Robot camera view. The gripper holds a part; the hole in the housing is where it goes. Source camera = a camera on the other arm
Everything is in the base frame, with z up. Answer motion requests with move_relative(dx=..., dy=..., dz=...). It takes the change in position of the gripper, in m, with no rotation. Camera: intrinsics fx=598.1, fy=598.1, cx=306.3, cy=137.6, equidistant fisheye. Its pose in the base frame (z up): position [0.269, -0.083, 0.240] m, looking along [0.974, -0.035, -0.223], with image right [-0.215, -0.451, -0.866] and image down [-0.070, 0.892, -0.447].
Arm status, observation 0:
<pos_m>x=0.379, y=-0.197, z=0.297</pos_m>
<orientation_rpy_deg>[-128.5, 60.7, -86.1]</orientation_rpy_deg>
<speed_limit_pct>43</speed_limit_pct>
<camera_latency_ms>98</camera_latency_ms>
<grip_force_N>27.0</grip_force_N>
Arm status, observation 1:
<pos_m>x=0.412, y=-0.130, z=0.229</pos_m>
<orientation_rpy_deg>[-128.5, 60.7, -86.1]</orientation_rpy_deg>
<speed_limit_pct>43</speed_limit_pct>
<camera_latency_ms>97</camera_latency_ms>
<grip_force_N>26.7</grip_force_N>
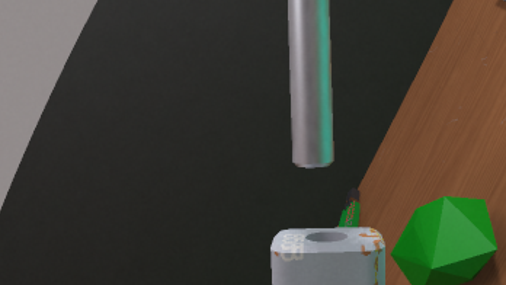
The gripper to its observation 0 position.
move_relative(dx=-0.033, dy=-0.067, dz=0.068)
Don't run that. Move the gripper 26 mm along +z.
move_relative(dx=0.000, dy=0.000, dz=0.026)
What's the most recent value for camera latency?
97 ms
